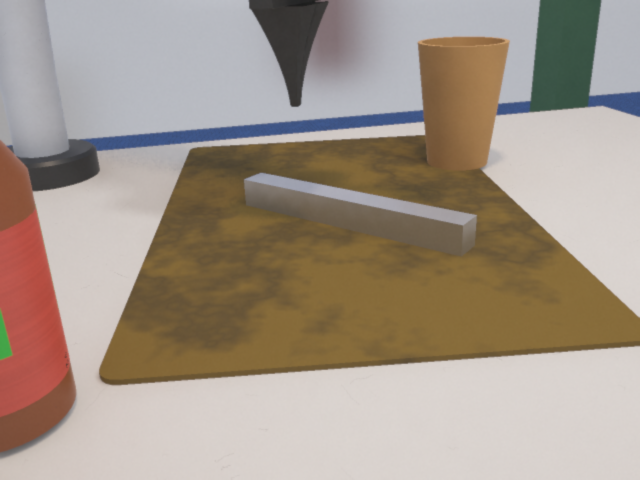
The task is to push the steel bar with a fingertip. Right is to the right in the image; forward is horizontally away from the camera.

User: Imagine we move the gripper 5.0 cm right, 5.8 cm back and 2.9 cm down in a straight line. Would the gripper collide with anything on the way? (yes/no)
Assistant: no
